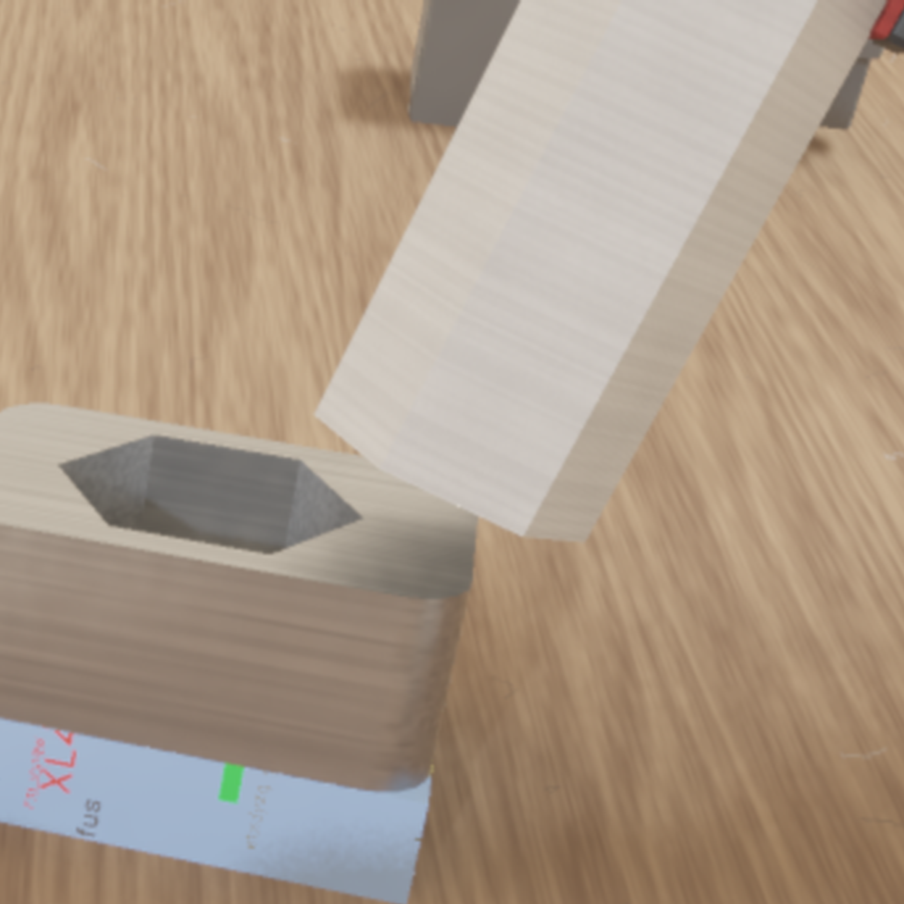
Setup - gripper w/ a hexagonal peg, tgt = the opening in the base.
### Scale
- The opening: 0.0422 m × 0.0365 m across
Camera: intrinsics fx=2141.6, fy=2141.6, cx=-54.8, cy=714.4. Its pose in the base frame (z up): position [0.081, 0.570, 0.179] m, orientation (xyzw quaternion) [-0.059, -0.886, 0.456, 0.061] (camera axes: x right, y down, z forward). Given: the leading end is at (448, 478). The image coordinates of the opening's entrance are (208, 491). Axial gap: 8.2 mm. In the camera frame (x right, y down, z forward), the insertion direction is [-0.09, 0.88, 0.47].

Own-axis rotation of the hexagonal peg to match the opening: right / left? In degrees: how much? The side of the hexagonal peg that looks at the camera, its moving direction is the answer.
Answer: 0°
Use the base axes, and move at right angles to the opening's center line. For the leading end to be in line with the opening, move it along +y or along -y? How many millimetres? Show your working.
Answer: Move right ≈ -30.7 mm, along [-0.92, 0.38, 0.00]
Move to the far side ≈ 2.8 mm, along [-0.38, -0.92, -0.13]
y: -30.7 × 0.38 + 2.8 × -0.92 = -14.2 mm
Answer: -y, 14.2 mm
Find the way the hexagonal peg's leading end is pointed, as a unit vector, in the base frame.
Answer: [0.37, 0.15, -0.92]
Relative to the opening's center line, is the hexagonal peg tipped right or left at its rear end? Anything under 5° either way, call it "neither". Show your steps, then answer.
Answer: Leading end at (448, 478)
50 mm back along its center line: (642, 113)
If it were straight, that would be at (531, 88)
The difference has a component of 119.6 px right
At about 8.5 px/mm, that's 119.6 / 8.5 = 14.1 mm
Its rear end leans asin(14.1 / 50) = 16° that way, so its leading end points left
Answer: Right
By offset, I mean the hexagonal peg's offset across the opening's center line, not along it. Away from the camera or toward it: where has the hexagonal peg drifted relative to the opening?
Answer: Toward it
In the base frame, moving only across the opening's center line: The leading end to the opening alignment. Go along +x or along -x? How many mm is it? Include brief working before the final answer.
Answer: Move right ≈ -30.7 mm, along [-0.92, 0.38, 0.00]
Move to the far side ≈ 2.8 mm, along [-0.38, -0.92, -0.13]
x: -30.7 × -0.92 + 2.8 × -0.38 = 27.2 mm
Answer: +x, 27.2 mm
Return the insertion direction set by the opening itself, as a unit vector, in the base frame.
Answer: [0.05, 0.12, -0.99]
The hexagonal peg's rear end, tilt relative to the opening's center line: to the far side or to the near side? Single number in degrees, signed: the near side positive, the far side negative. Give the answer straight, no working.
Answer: -10
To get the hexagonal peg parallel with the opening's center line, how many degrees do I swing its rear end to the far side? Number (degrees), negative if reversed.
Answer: -10
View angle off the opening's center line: 69°
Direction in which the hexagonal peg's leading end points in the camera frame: [-0.39, 0.85, 0.34]
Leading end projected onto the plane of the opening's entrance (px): (436, 536)
